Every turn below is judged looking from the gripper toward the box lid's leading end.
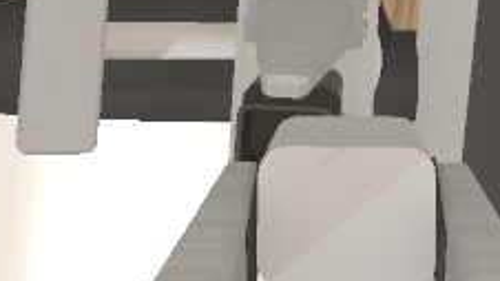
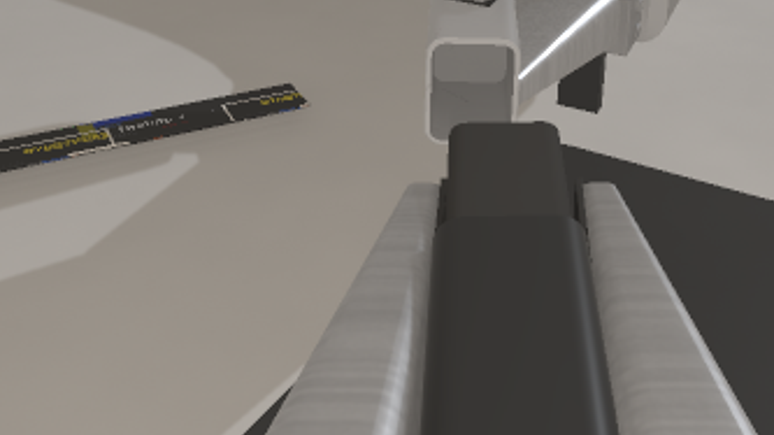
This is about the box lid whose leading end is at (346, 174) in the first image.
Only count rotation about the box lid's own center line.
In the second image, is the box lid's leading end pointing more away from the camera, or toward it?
Toward
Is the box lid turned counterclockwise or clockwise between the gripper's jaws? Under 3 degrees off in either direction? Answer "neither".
neither
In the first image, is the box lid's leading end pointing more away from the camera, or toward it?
Away
